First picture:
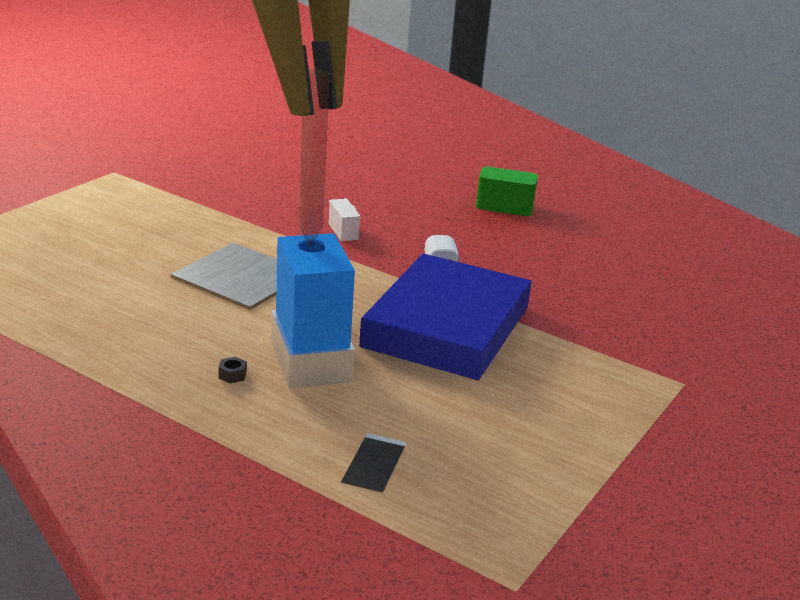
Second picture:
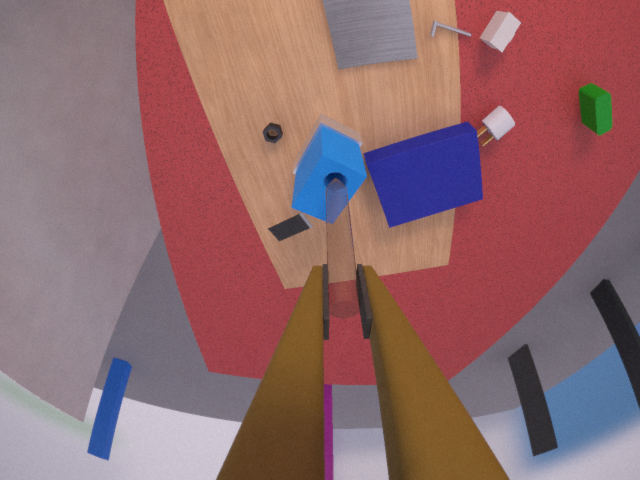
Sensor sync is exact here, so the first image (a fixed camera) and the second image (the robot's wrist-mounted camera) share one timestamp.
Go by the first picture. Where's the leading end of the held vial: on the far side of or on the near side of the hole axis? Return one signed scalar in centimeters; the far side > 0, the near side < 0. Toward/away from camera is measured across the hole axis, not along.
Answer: 0.16
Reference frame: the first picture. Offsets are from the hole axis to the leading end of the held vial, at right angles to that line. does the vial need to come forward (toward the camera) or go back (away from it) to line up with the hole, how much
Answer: forward, 1.6 mm
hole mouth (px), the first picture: (312, 245)
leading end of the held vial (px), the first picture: (310, 244)
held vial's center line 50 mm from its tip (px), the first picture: (313, 168)
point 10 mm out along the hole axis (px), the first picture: (312, 231)
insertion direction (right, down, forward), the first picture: [-0.07, 0.87, 0.48]
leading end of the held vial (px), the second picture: (335, 180)
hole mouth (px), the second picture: (335, 182)
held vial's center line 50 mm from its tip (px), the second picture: (338, 225)
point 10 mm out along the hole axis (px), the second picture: (335, 190)
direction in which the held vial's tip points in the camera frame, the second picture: [0.00, -0.69, 0.72]
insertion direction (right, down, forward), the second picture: [0.00, -0.69, 0.72]
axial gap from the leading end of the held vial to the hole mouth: 0.01 cm
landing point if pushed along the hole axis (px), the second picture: (335, 180)
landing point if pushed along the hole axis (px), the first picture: (310, 244)
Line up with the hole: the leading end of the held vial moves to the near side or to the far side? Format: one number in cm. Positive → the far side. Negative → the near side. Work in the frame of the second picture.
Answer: 0.20
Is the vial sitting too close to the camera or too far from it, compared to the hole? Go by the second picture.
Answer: Too close
